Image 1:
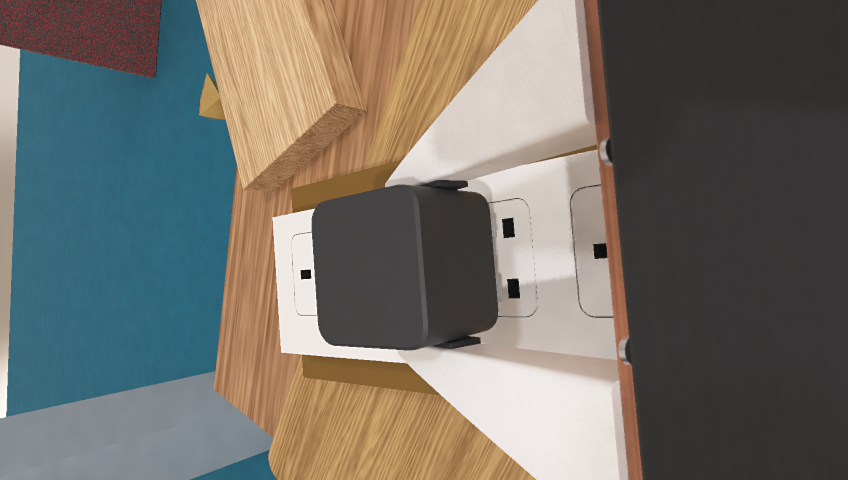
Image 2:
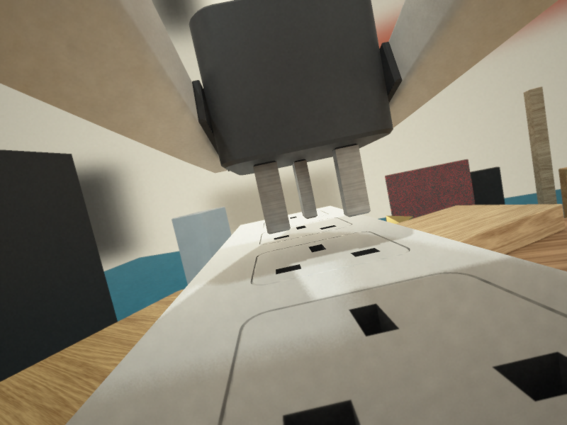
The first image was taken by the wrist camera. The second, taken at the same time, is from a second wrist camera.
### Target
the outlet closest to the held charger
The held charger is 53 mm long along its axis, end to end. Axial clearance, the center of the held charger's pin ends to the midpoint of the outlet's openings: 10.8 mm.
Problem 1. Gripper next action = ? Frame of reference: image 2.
It's lined up and straight, so guide it straight in.
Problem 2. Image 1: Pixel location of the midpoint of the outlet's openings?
[489, 259]
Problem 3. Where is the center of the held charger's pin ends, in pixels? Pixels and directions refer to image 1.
[472, 261]
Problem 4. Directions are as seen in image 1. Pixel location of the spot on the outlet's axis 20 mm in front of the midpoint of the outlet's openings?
[457, 262]
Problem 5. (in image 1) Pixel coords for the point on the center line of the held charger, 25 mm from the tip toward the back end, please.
[427, 265]
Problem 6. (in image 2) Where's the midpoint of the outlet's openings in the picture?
[320, 253]
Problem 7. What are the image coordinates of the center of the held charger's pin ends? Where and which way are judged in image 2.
[313, 219]
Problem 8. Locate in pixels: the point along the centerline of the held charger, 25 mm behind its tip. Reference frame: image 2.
[297, 138]
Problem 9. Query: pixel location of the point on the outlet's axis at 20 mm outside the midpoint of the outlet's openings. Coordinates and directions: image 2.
[308, 190]
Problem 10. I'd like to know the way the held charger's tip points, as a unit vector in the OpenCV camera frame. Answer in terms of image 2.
[0.21, 0.97, 0.09]
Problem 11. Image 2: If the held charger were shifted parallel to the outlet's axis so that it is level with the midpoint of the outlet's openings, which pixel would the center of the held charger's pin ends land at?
[320, 253]
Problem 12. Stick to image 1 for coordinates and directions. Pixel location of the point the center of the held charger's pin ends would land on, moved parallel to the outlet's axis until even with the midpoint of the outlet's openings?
[489, 260]
